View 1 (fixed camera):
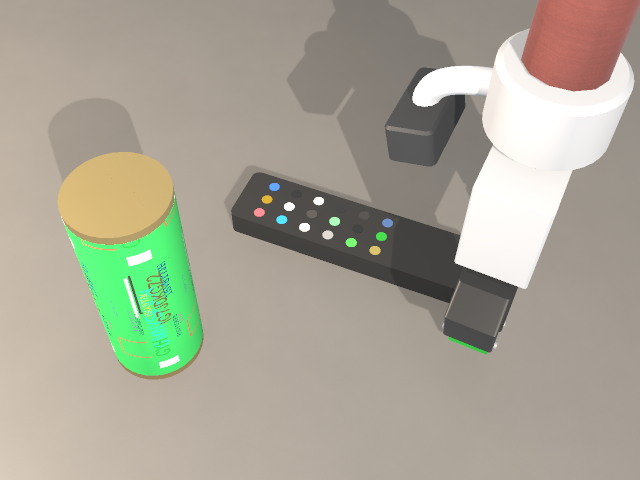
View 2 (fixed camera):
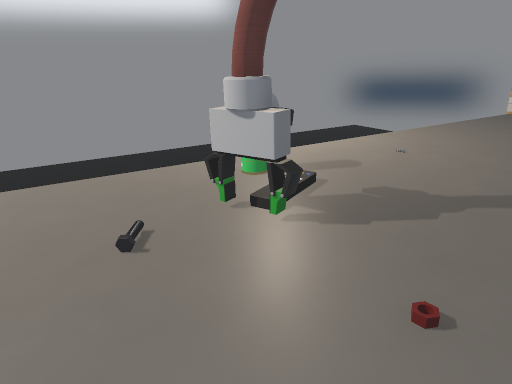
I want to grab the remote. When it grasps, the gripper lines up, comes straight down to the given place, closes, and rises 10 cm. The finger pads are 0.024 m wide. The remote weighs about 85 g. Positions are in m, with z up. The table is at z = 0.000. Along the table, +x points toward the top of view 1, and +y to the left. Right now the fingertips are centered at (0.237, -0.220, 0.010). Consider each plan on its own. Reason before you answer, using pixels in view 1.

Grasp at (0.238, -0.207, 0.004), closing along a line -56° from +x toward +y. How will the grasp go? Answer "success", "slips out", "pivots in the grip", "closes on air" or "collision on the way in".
Open fingertips: (422, 318) and (515, 261)
Their height above the table: 0.004 m
Way in: clear.
The fingers overlap it by 0.013 m from their tips.
They meet a corner or a slope.
That's too steep for friction to hold.
Answer: slips out

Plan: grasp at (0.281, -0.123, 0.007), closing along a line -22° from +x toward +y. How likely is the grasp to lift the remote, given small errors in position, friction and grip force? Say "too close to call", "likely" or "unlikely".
Open fingertips: (313, 276) and (356, 190)
Their height above the table: 0.007 m
Way in: clear.
The fingers overlap it by 0.010 m from their tips.
Width at the pads: 0.041 m
Once gripped, the pads press on it head-on.
Weight: about 85 g
Center of mass: (351, 235), 0.011 m horizontally from the middle of where it's gripped
The pads can hold that.
Answer: likely
